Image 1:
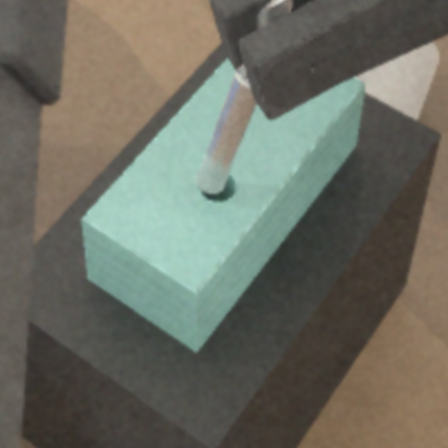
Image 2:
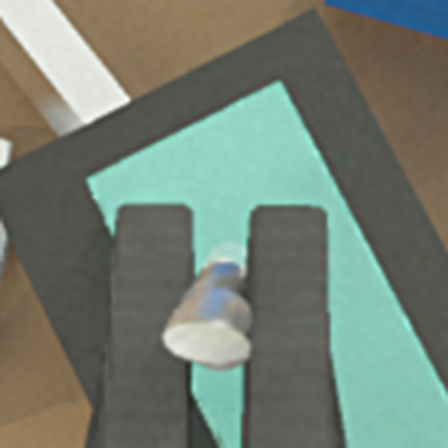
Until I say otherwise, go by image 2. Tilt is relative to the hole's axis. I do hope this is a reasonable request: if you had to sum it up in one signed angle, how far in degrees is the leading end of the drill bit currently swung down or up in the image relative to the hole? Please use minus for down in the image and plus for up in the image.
+15°
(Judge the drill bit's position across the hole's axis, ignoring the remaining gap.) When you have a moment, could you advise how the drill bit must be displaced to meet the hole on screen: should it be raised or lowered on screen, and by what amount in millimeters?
Lowered, 2.0 mm
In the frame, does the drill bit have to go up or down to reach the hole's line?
It has to go down in the frame.
